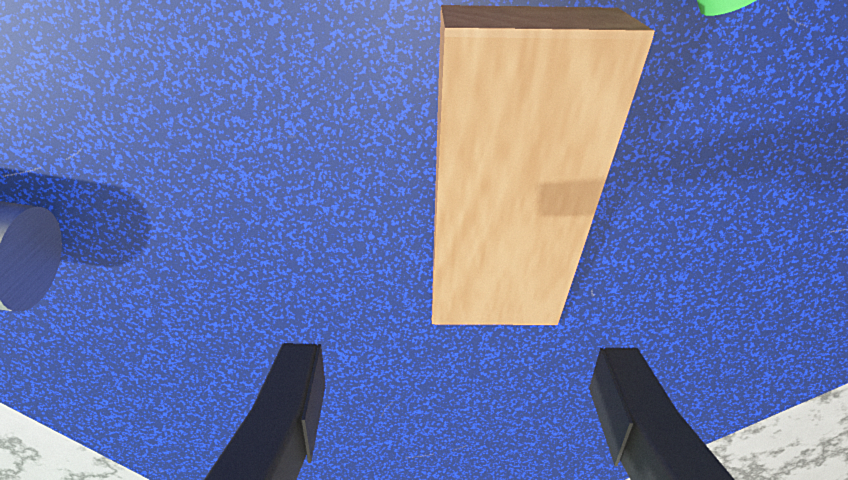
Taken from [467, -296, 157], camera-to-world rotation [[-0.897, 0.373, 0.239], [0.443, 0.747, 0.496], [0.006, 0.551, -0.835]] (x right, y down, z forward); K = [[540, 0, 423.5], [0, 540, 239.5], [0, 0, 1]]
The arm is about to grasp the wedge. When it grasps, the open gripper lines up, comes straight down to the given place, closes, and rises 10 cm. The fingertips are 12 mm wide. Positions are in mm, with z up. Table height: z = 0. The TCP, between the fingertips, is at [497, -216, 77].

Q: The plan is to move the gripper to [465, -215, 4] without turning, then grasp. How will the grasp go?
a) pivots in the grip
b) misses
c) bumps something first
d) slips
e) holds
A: c

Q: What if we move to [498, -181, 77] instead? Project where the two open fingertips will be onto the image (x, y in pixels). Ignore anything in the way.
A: [401, 458] and [635, 460]

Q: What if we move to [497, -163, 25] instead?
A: [430, 349] and [597, 351]

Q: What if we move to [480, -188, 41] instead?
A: [448, 312] and [647, 315]

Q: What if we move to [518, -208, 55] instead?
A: [286, 347] and [503, 349]
